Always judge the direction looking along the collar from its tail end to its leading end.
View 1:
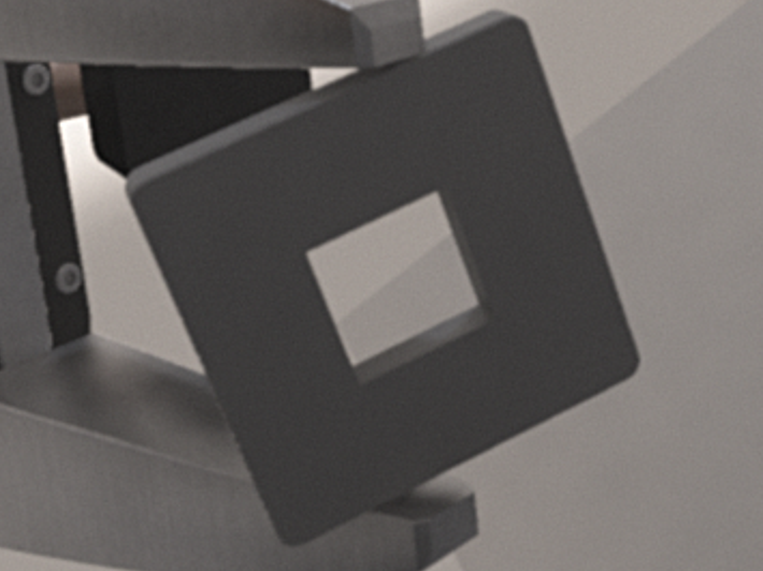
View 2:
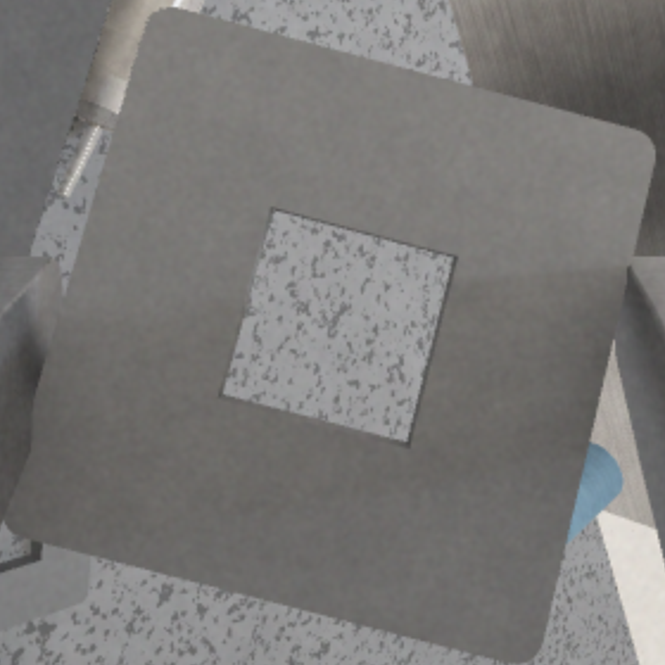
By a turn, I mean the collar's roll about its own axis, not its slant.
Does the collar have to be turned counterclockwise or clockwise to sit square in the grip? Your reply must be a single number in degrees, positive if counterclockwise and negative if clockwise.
15

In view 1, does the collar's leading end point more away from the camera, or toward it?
toward
